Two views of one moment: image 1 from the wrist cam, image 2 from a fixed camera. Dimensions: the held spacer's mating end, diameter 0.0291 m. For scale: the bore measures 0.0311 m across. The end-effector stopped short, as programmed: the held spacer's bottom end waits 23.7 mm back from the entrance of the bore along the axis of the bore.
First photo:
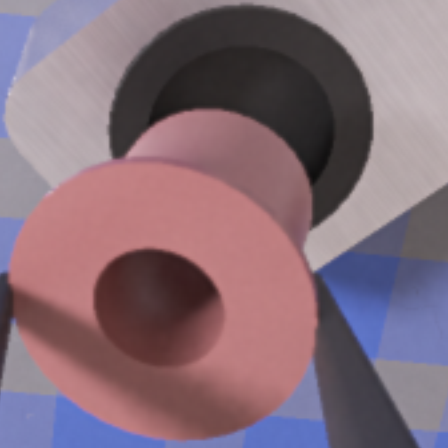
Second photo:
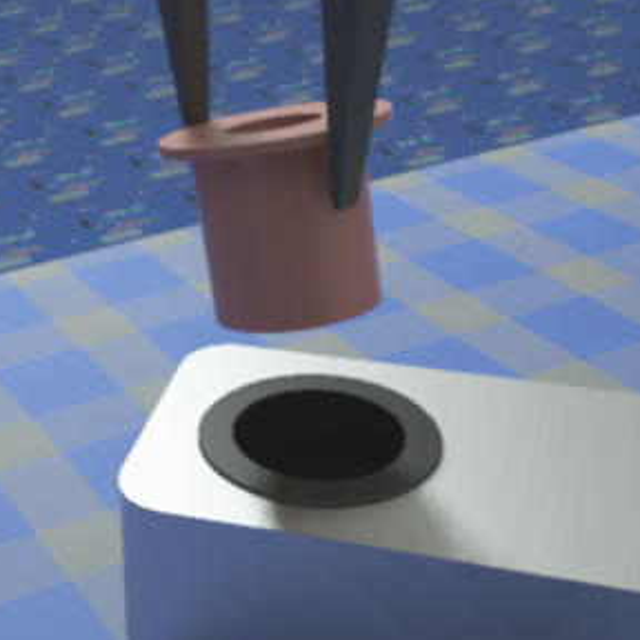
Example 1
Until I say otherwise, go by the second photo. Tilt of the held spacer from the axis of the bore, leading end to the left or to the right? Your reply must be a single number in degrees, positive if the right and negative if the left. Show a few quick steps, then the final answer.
Leading end at (297, 307)
30 mm back along its center line: (275, 139)
If it were straight, that would be at (303, 146)
The difference has a component of 29.0 px to the left
At about 6.06 px/mm, that's 29.0 / 6.06 = 4.8 mm
Its tail end leans asin(4.8 / 30) = 9° that way, so its leading end points to the right
=> 9
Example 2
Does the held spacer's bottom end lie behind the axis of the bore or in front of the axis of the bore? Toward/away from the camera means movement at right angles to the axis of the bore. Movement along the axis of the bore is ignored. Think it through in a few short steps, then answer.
The second photo: leading end at (297, 307), bore at (317, 432)
The first photo: leading end at (214, 201), bore at (241, 135)
Let g be the gap along the axis, d the offset away from the second photo's camera, and s the offset to the right in the second photo
s ≈ -4.3 mm
In the second photo it looks 21.8 mm out along the axis: 0.84 g + 0.54 d + 0.01 s = 21.8
In the first photo it looks 9.1 mm out along the axis: 0.38 g - 0.73 d - 0.57 s = 9.1
Solving: g = 23.9 mm, d = 3.3 mm
=> behind
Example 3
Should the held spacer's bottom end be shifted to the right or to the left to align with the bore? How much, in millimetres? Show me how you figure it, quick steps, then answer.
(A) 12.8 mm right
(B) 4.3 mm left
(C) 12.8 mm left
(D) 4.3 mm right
Leading end at (297, 307), bore at (317, 432)
Gap along the axis ≈ 23.7 mm
Pushed straight in, it lands at (294, 421)
Its miss has a component of 24.0 px to the left
Scale that way ≈ 5.57 px/mm
Offset = 24.0 / 5.57 = 4.3 mm
=> D
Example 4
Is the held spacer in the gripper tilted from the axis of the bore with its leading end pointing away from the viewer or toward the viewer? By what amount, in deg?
12° toward
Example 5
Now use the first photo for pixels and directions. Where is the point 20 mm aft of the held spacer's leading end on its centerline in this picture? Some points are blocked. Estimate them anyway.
(182, 262)
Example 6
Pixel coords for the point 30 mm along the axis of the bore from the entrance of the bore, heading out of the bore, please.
(254, 214)
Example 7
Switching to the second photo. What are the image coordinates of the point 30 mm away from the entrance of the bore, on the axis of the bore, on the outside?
(324, 284)
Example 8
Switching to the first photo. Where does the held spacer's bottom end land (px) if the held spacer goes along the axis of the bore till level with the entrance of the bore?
(208, 141)
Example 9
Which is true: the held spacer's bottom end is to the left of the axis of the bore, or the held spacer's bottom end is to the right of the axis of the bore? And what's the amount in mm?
5.5 mm left
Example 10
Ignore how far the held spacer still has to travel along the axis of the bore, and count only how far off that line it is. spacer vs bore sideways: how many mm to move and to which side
5.5 mm, right
